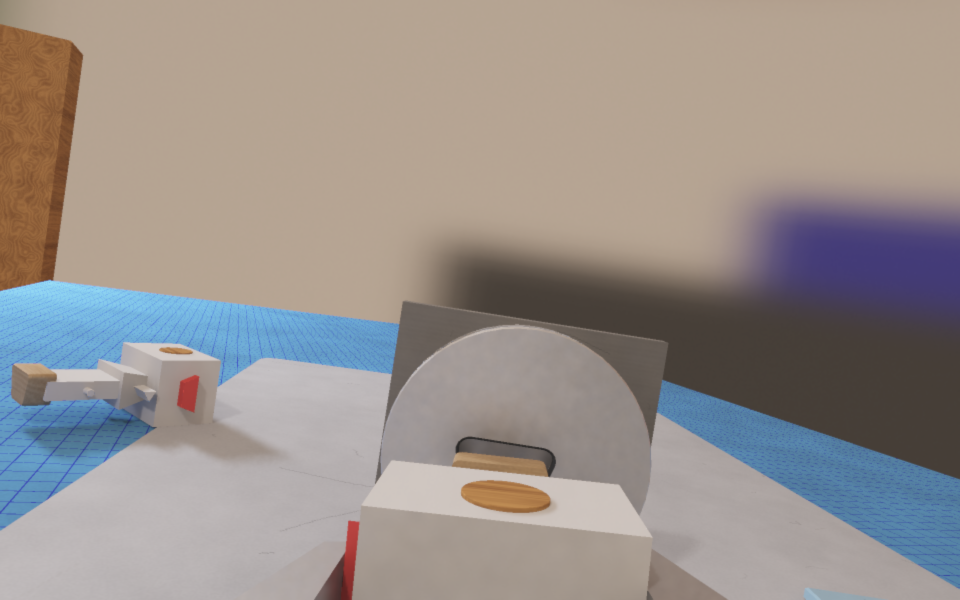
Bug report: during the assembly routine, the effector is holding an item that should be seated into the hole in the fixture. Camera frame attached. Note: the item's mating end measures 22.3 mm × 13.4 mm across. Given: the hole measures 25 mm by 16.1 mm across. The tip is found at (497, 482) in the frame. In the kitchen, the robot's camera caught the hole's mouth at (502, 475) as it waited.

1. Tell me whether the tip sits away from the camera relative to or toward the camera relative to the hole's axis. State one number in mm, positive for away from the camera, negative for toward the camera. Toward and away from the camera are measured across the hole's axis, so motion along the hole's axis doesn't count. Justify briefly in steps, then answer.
Tip at (497, 482), hole at (502, 475)
Gap along the axis ≈ 10.9 mm
Pushed straight in, it lands at (497, 469)
Its miss has a component of 6.1 px toward the camera
Scale that way ≈ 3.79 px/mm
Offset = 6.1 / 3.79 = 1.6 mm
=> -1.6
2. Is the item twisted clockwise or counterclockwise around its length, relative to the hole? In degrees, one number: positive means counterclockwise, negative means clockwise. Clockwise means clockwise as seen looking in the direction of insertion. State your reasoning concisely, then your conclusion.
Across its tip, its midline runs from (455, 477) to (540, 487)
Matched to the hole, that would run from (455, 475) to (539, 489)
So it's rolled about 3° counterclockwise
=> 3
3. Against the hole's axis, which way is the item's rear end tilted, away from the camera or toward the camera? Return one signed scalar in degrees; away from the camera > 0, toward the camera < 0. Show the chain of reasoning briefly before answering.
If it were straight, the item would be seen about 17° from end-on
It's seen about 16° from end-on
Its rear end leans 17 - 16 = 1° toward the camera, so its tip points away from the camera
=> -1
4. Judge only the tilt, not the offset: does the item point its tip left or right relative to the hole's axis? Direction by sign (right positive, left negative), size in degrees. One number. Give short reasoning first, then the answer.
Tip at (497, 482)
50 mm back along its center line: (496, 564)
If it were straight, that would be at (502, 573)
The difference has a component of 5.1 px left
At about 5.9 px/mm, that's 5.1 / 5.9 = 0.9 mm
Its rear end leans asin(0.9 / 50) = 1° that way, so its tip points right
=> 1
